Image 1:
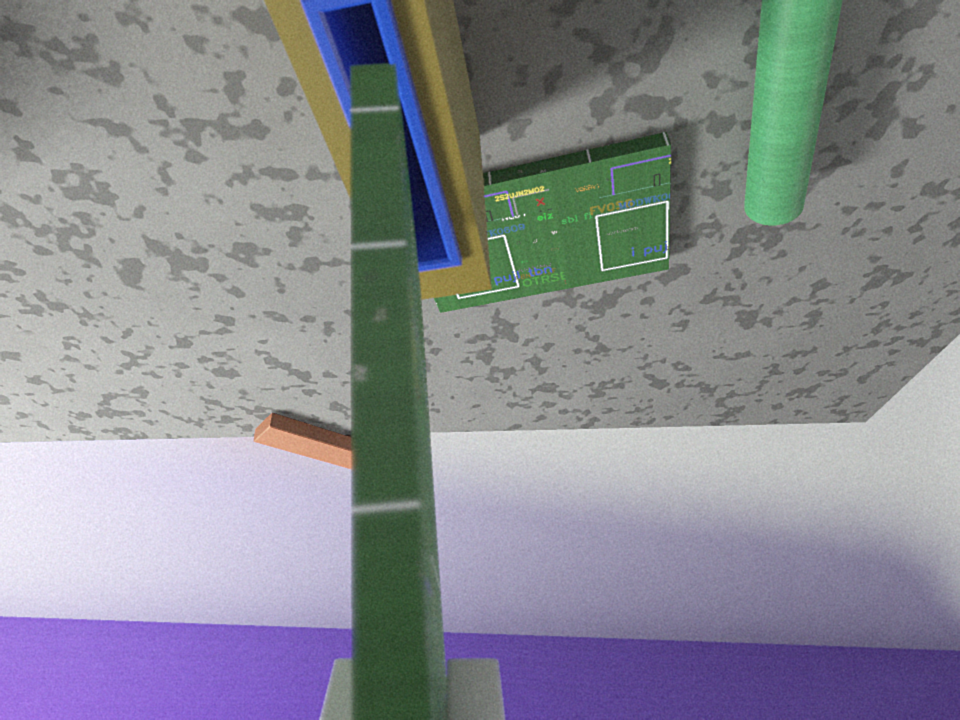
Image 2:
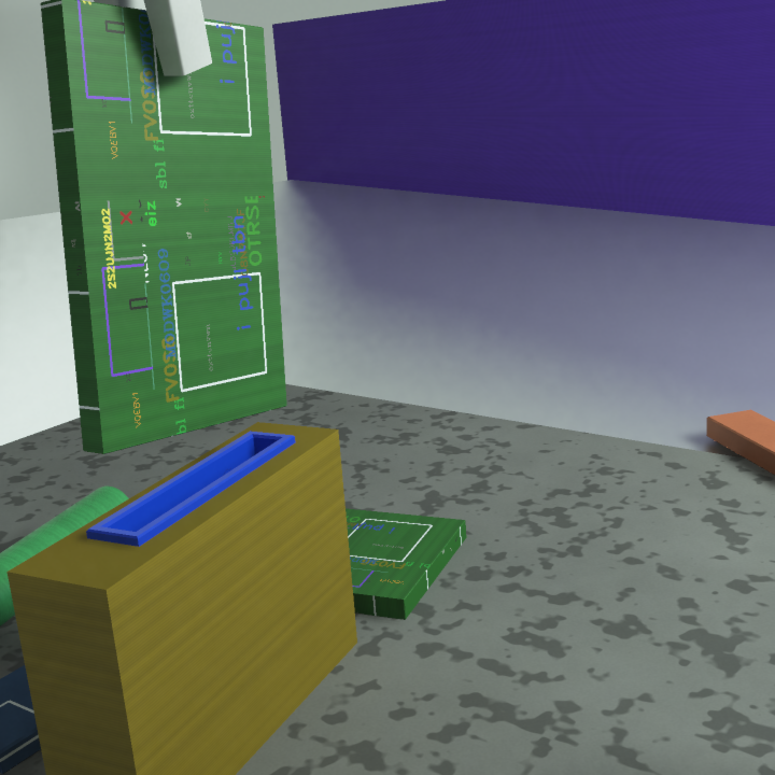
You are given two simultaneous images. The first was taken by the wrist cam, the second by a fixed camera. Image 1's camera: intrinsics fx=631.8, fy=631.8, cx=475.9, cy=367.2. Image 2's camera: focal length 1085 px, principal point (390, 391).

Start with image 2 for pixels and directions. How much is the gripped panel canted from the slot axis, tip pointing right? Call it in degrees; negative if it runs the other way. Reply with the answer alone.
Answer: -2.9

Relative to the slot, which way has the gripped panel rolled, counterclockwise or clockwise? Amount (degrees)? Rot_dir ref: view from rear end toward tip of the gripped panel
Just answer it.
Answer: Clockwise, 10.3°

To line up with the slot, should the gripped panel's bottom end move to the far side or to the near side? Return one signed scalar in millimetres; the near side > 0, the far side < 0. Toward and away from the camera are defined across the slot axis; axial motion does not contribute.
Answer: -1

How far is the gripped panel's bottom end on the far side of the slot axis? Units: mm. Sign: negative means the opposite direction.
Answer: -1

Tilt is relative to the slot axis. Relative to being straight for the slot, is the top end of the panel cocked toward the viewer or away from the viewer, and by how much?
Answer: Away from the viewer, 6.8°

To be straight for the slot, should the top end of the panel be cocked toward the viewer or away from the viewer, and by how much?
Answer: Toward the viewer, 6.8°
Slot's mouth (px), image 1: (397, 160)
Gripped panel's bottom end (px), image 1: (393, 201)
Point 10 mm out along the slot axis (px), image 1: (395, 192)
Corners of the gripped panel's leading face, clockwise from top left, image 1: (350, 65), (395, 62), (420, 289), (391, 291)
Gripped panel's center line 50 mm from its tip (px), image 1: (404, 450)
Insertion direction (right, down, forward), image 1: [-0.04, -0.82, 0.57]
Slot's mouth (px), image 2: (200, 477)
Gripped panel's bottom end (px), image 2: (193, 427)
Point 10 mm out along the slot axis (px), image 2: (195, 438)
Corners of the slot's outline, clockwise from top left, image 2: (104, 525), (252, 434), (279, 437), (135, 530)
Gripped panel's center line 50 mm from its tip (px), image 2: (176, 210)
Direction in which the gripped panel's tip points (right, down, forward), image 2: [0.04, 0.98, 0.17]
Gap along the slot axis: 13 mm
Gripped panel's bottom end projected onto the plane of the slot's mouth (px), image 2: (200, 478)
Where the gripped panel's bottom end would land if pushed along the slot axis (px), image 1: (395, 158)
